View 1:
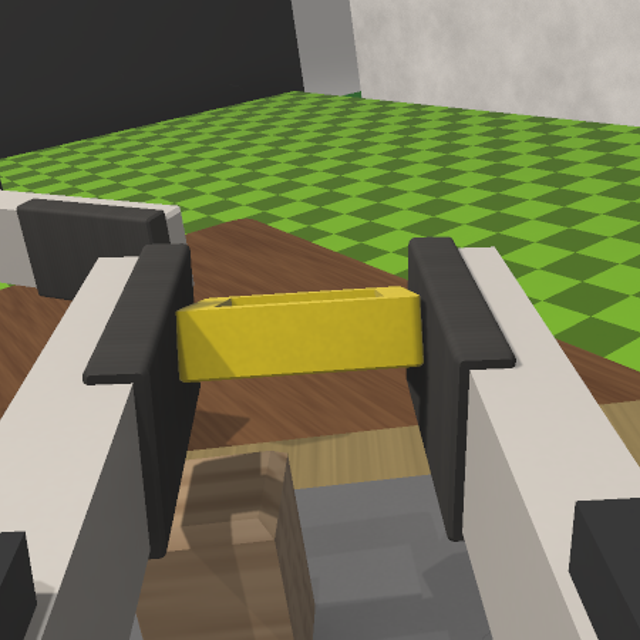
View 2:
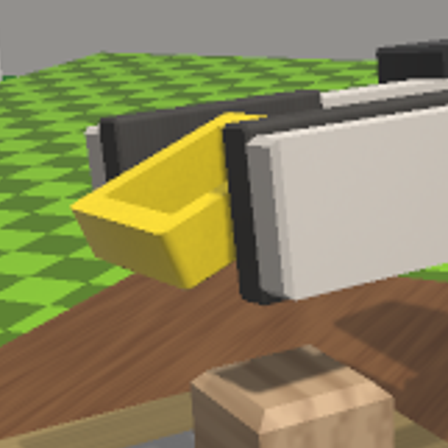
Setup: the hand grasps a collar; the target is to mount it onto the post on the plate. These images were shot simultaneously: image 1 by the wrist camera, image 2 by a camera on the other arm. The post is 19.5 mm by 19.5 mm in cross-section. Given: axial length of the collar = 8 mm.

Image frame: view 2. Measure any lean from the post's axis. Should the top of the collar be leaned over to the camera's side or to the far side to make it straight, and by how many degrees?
To the far side, 6.0 degrees.
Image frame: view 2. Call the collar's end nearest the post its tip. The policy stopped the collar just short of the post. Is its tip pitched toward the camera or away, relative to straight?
Its tip is pitched away from the camera.
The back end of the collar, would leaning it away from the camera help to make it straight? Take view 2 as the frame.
Yes
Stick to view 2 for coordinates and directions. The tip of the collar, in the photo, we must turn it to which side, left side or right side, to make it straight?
left
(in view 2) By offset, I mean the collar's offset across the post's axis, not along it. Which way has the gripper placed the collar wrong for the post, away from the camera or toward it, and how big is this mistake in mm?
Away from the camera, 13.7 mm.
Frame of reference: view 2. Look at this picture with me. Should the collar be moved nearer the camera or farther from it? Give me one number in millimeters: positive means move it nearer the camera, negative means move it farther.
+13.7 mm
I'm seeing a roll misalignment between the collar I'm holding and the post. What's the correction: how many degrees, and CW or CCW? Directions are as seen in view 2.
4.5° CW
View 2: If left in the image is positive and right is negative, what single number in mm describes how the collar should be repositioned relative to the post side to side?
-8.0 mm
